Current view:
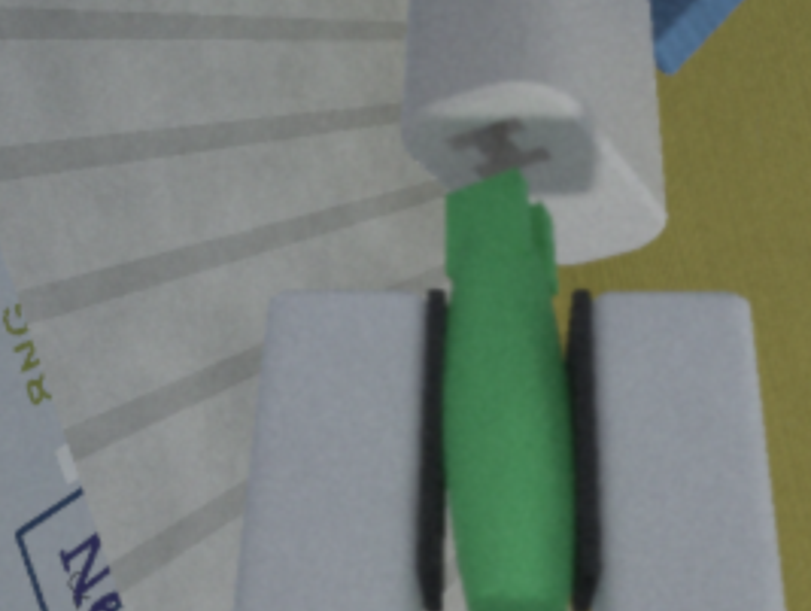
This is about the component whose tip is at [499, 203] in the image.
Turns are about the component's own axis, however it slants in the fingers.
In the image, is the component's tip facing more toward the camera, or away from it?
Away
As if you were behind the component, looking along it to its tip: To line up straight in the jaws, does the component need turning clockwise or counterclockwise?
Clockwise
